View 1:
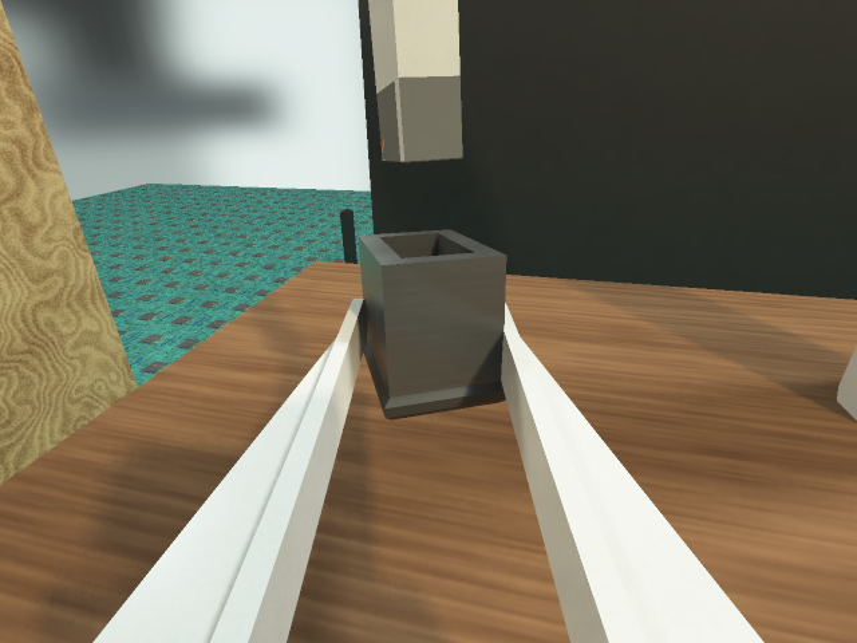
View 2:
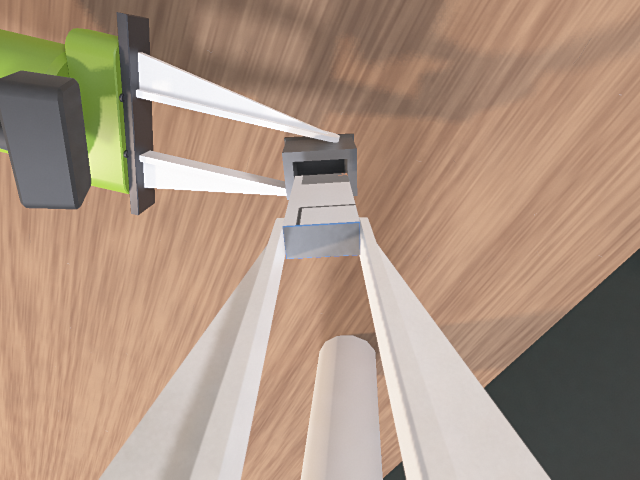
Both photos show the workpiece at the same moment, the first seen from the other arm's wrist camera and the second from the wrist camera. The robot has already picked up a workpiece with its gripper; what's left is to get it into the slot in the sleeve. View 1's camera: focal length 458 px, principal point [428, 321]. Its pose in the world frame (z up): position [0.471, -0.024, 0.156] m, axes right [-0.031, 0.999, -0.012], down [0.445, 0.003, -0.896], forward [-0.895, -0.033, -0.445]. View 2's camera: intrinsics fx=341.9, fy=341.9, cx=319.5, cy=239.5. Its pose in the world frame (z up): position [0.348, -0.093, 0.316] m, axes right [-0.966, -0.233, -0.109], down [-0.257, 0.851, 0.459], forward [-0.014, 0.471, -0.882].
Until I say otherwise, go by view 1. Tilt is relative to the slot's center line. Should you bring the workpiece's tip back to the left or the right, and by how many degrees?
The left, 2°
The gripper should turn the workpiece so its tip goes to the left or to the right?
So the tip goes to the left.
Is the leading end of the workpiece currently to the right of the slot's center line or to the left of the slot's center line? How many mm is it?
0 mm
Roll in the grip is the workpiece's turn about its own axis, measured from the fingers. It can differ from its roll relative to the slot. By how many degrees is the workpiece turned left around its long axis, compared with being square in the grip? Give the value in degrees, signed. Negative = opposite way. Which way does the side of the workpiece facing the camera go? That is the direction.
-3
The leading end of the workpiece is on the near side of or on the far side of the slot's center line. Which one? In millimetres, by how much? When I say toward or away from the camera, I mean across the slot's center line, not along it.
0 mm
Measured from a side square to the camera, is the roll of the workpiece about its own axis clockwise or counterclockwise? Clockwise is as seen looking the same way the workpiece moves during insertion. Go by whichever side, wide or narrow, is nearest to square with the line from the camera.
counterclockwise
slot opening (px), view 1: [422, 244]
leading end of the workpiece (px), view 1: [418, 160]
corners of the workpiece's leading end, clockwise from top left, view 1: [382, 161], [429, 158], [462, 158], [404, 162]
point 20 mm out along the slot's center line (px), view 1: [419, 163]
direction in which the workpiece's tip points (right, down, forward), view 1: [0.06, 0.93, 0.35]
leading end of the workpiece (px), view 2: [321, 186]
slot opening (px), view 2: [320, 175]
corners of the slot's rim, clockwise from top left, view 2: [292, 161], [347, 158], [348, 187], [295, 190]
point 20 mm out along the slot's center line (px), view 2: [321, 186]
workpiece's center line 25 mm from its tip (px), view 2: [321, 202]
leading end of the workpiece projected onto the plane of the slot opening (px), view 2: [321, 174]
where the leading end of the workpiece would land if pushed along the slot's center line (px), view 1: [421, 243]
